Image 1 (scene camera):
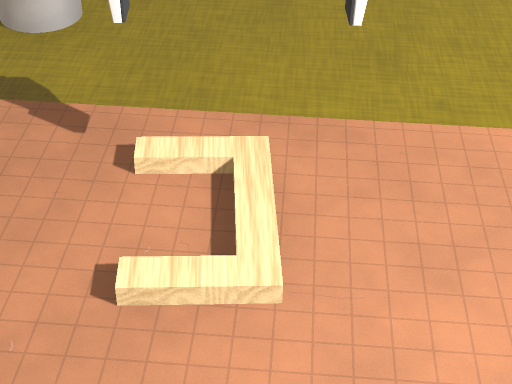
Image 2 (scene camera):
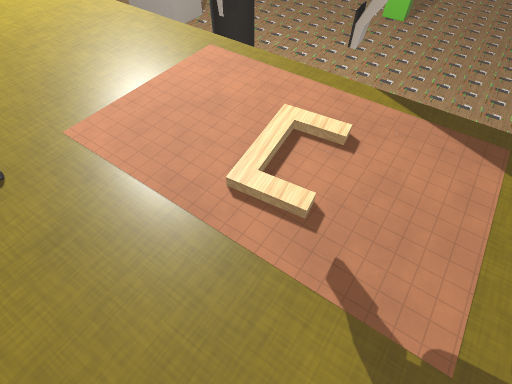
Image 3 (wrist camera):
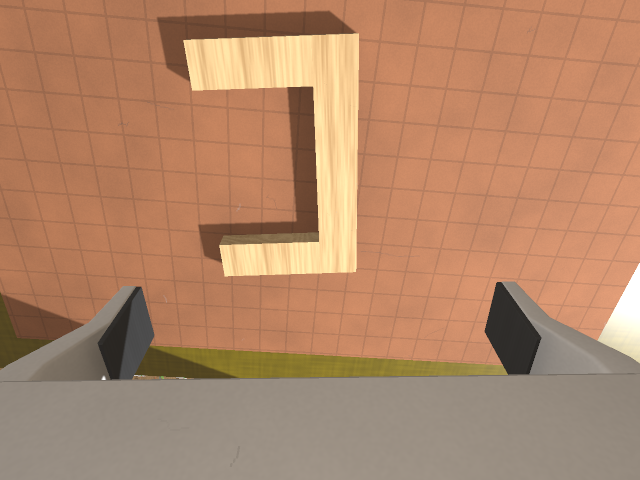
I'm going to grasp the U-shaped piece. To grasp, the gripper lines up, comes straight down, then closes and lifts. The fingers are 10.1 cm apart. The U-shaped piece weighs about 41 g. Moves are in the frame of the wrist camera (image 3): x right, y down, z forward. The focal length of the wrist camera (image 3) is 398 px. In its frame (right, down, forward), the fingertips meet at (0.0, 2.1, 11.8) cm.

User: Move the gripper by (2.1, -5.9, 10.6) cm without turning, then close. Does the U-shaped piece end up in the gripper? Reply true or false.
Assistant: true

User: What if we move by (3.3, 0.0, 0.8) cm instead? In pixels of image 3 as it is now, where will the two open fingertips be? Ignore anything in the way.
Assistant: (264, 307) and (583, 303)

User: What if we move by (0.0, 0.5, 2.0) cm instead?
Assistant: (173, 316) and (465, 313)
